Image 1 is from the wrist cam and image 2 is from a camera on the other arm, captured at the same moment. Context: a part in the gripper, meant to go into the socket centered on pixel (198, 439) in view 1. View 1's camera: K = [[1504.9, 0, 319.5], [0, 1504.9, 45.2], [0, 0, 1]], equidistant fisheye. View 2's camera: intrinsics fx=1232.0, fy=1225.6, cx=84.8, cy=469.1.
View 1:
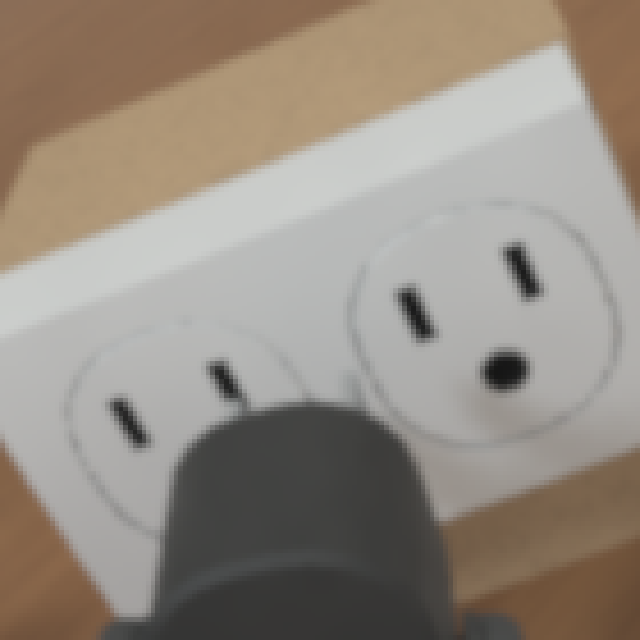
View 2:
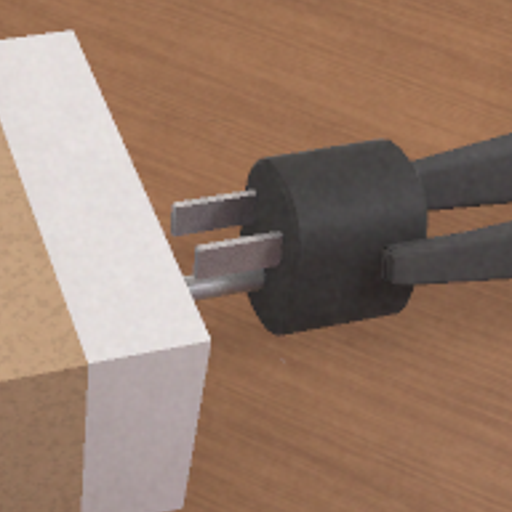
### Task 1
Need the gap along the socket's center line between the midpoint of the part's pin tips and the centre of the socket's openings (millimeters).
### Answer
9.3
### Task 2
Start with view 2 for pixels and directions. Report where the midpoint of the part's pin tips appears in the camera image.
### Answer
[181, 264]
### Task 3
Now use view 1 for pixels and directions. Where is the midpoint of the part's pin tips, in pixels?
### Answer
[313, 445]
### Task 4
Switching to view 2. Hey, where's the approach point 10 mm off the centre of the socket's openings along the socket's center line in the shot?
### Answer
[211, 321]
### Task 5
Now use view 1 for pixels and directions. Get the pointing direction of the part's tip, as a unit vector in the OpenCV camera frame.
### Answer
[0.01, -0.32, 0.95]
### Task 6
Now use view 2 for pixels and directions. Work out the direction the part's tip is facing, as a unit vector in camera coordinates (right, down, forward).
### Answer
[-0.96, 0.20, -0.18]
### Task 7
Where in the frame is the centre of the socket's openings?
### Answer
[155, 331]
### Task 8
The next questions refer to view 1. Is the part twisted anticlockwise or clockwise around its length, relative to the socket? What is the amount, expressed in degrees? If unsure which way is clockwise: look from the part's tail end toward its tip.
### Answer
7° clockwise
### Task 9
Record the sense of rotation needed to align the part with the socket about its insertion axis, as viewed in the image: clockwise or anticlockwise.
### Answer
anticlockwise
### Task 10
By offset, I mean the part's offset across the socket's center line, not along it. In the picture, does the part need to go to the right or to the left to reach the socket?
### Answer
It needs to go to the left.
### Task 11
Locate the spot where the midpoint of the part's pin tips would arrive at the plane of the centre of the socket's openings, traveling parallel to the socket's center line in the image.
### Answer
[314, 400]
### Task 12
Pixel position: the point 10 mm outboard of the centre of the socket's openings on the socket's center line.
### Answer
[191, 489]
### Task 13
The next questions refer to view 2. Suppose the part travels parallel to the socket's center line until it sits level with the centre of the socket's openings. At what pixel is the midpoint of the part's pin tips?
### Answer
[131, 273]
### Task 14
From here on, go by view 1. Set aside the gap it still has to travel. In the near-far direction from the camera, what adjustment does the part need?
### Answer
Move it farther from the camera.
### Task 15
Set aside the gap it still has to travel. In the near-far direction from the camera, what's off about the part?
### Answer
It's too near the camera.
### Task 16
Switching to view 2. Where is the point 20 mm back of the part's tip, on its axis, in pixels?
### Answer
[286, 246]
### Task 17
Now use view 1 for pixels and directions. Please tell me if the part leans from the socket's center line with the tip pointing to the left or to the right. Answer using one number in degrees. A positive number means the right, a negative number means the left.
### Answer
0
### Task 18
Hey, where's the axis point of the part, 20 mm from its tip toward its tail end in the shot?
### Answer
[311, 558]
